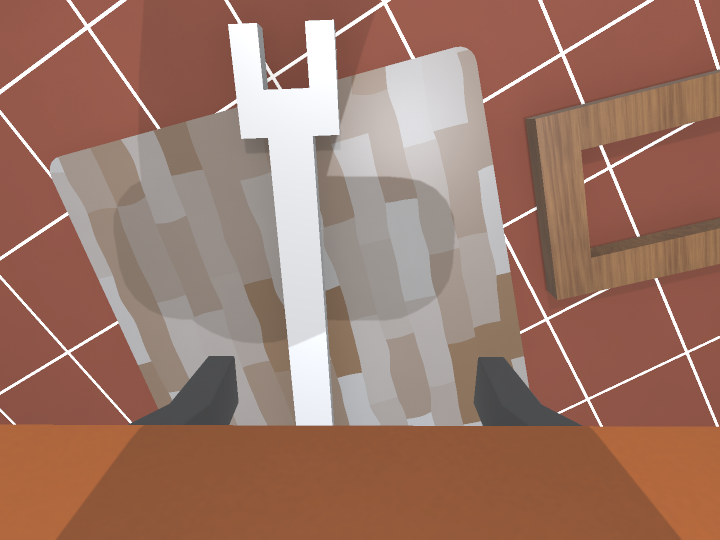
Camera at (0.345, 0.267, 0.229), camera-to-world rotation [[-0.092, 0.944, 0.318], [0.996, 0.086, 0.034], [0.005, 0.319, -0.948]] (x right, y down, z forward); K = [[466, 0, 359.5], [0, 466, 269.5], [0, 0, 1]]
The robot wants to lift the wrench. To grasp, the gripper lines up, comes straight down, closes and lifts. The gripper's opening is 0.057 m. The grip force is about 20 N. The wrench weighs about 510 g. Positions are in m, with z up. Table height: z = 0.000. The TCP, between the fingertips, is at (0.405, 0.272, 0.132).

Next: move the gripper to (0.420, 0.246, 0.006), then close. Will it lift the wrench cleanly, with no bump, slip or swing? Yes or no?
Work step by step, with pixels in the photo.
Open fingertips: (245, 264) and (359, 265)
Their height above the table: 0.006 m
Way in: clear.
The fingers overlap it by 0.006 m from their tips.
Width at the pads: 0.020 m
Once gripped, the pads press on it head-on.
Weight: about 510 g
Center of mass: (302, 266), 0.001 m horizontally from the middle of where it's gripped
The pads can hold that.
Answer: Yes
